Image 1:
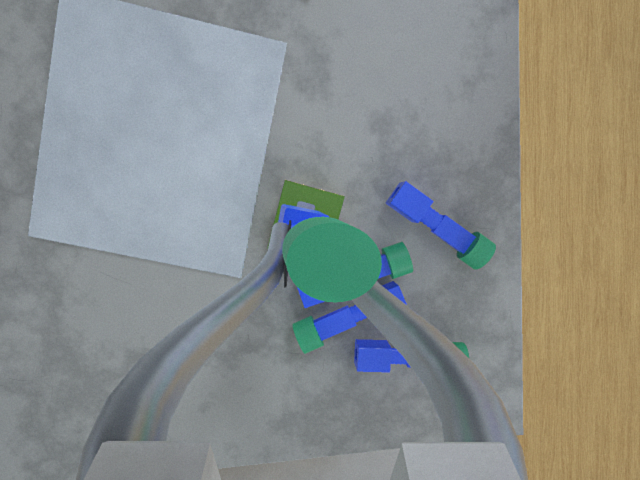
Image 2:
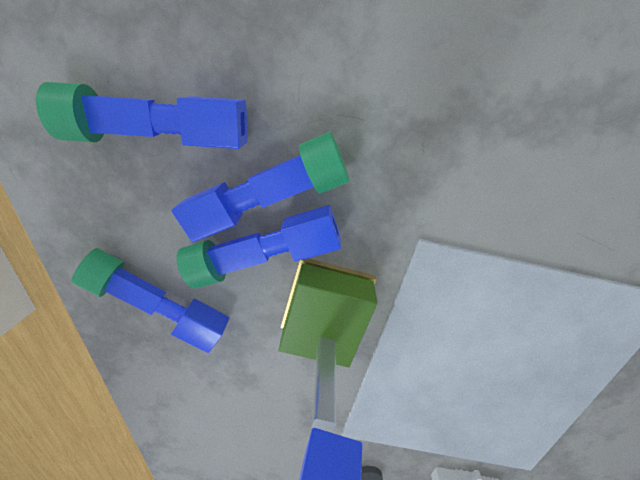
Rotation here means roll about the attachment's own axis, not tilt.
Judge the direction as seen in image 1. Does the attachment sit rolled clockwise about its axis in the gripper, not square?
yes
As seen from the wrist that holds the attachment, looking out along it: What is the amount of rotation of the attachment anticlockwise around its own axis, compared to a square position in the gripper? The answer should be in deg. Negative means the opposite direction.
-10
